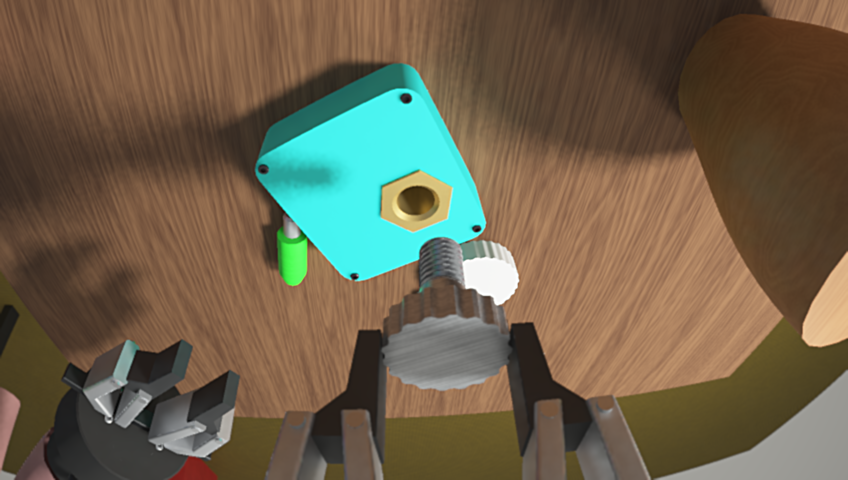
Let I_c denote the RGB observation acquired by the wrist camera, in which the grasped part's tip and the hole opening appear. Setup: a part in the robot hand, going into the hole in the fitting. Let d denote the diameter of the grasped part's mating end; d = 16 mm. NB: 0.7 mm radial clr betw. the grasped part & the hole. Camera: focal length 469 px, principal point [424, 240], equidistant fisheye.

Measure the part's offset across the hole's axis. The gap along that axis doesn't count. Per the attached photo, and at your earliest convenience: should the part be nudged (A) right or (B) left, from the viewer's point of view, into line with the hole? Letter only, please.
B

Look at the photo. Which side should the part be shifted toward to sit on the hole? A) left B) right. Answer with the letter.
A

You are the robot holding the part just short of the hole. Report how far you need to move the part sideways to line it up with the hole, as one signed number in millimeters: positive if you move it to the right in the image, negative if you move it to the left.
-6.8 mm

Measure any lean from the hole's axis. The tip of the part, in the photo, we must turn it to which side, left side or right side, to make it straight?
left

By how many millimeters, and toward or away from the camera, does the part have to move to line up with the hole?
14.1 mm away from the camera.

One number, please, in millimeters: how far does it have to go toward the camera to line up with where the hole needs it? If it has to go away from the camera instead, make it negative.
-14.1 mm

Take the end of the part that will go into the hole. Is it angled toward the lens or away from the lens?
Away from the lens

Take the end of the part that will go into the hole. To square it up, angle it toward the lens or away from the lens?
Toward the lens
